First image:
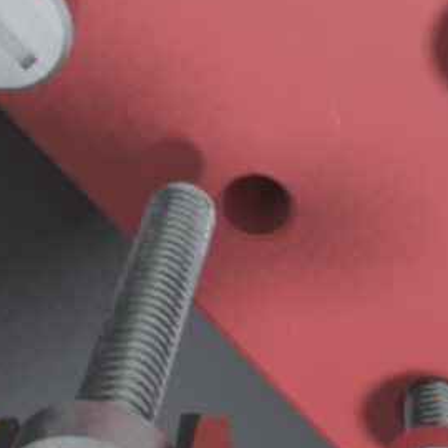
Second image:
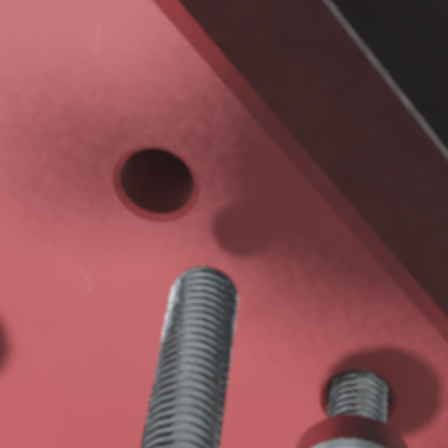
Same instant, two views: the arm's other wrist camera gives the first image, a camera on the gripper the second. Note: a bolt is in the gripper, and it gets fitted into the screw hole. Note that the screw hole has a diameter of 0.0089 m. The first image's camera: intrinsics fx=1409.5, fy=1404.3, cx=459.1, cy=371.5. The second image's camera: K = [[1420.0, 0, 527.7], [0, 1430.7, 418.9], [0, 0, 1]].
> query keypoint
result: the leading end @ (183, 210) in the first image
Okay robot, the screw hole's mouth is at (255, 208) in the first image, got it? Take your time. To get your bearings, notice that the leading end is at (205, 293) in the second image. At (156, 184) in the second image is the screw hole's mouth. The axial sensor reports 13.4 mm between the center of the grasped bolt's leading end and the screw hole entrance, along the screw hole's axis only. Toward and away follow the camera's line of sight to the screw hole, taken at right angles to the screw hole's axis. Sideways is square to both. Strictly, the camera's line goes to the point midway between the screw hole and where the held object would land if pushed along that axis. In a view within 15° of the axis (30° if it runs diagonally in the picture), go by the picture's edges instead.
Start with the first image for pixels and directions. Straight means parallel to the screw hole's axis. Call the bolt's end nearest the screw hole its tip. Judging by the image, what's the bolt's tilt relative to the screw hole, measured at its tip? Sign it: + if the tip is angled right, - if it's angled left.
3°
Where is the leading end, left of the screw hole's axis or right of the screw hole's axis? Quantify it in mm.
Left, 8.6 mm
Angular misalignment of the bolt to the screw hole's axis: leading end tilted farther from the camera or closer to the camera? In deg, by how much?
Closer, 2°
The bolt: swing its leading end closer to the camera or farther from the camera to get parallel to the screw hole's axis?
Farther
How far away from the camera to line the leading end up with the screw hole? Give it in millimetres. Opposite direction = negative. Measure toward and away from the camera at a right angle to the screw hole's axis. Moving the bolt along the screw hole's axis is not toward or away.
5.6
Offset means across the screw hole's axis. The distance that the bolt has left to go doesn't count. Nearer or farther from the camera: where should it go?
farther
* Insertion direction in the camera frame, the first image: [-0.04, -0.59, 0.80]
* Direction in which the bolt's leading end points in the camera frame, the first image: [0.02, -0.61, 0.79]
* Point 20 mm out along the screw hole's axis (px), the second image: (125, 267)
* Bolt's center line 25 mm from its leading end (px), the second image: (185, 415)
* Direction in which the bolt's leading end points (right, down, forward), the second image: [-0.10, -0.57, 0.81]
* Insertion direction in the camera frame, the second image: [-0.04, -0.59, 0.80]
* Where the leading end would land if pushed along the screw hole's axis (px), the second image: (220, 237)
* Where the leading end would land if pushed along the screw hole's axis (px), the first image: (195, 156)
